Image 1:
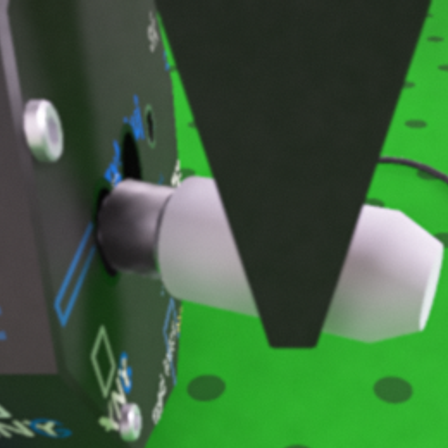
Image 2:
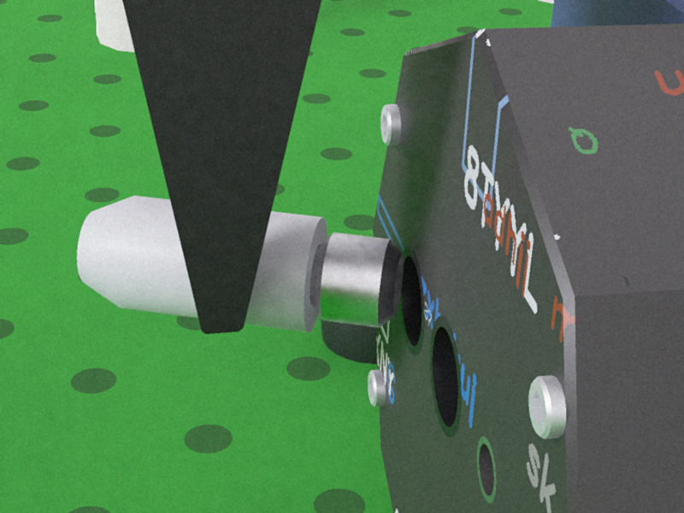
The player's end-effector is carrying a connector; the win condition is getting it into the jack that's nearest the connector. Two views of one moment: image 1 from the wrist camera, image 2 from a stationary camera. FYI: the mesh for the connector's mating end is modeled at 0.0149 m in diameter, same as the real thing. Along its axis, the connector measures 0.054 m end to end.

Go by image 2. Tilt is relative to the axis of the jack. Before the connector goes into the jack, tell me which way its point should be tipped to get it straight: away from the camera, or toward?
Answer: Away

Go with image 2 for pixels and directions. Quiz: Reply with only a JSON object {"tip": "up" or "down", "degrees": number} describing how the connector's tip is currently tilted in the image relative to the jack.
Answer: {"tip": "down", "degrees": 11}

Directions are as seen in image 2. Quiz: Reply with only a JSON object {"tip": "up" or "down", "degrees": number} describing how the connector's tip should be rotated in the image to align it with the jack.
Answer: {"tip": "up", "degrees": 11}

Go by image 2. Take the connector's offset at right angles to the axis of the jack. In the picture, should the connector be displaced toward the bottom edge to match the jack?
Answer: Yes

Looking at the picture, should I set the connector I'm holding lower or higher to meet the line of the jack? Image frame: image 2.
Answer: lower

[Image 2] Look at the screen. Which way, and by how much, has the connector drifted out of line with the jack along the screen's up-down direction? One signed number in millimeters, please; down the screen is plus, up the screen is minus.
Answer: -3 mm
